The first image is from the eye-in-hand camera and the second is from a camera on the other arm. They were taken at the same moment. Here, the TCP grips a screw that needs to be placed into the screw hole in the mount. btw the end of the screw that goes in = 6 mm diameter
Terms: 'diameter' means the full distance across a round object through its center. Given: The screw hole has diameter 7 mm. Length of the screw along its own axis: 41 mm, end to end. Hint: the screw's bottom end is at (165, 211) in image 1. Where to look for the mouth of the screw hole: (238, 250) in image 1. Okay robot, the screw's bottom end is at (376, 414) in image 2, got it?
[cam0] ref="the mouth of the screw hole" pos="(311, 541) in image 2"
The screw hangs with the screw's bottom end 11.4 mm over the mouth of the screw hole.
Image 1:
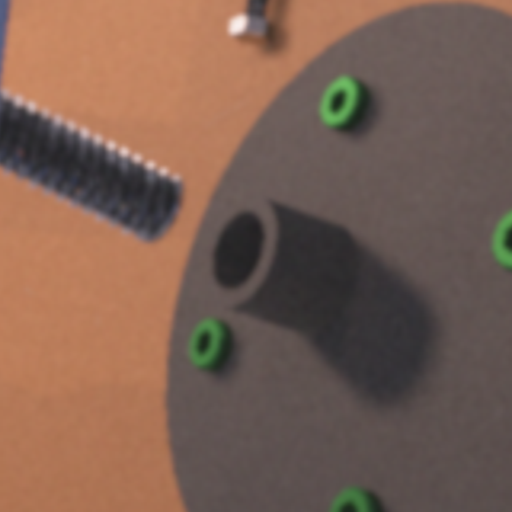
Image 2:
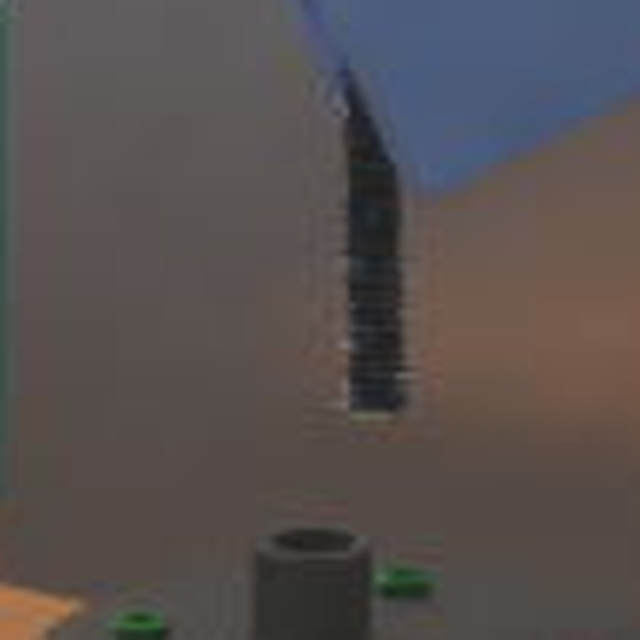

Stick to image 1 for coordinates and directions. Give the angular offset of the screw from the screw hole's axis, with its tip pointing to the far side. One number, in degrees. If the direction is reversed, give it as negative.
-9
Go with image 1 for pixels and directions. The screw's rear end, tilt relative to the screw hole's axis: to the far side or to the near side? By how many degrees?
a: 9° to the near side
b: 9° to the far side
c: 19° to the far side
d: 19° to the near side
b
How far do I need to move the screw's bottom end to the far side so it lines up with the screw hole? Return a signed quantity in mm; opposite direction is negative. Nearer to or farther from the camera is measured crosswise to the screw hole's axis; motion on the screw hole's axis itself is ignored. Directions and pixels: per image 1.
6.2
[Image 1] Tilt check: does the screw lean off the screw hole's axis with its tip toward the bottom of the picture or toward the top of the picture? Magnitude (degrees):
Down, 7°
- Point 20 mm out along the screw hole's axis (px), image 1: (34, 178)
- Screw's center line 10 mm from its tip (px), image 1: (55, 157)
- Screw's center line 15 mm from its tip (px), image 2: (373, 225)
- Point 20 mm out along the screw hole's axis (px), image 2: (314, 298)
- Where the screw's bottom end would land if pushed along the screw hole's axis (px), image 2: (374, 555)
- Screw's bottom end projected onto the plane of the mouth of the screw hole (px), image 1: (283, 254)
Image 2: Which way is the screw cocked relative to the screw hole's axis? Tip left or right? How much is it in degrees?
Right, 2°
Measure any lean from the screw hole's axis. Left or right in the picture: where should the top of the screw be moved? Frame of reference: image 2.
Right
